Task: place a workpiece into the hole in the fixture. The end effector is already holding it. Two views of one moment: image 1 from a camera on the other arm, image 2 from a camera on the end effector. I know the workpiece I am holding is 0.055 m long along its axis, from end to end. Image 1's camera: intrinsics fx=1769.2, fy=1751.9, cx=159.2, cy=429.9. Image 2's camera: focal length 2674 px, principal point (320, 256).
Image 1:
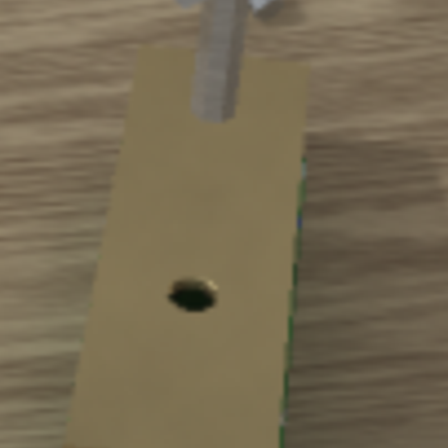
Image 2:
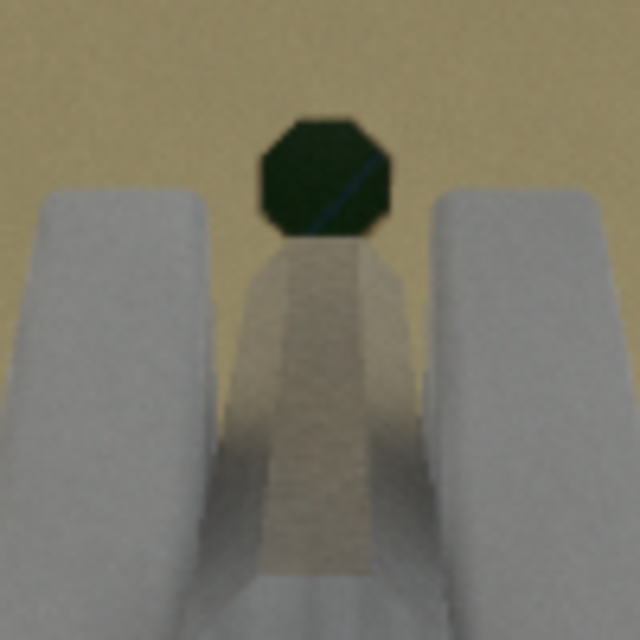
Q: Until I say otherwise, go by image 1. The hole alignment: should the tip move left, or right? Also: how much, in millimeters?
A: 0.2 mm right
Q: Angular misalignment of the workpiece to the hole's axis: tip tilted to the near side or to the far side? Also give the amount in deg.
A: 0 degrees
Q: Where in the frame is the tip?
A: (213, 108)
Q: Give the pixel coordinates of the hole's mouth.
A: (193, 294)
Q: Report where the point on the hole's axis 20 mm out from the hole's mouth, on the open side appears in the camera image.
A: (203, 207)
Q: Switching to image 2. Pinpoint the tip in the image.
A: (325, 310)
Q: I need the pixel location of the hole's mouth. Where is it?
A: (324, 185)
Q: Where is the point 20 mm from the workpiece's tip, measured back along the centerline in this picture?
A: (323, 405)
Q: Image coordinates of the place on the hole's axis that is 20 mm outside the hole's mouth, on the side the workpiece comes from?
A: (325, 236)
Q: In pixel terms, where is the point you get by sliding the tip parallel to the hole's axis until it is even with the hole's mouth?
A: (324, 188)
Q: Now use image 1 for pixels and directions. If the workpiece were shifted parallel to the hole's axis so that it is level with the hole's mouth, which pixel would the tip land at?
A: (191, 293)
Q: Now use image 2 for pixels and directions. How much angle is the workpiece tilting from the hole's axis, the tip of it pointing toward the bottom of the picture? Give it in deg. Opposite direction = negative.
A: 0
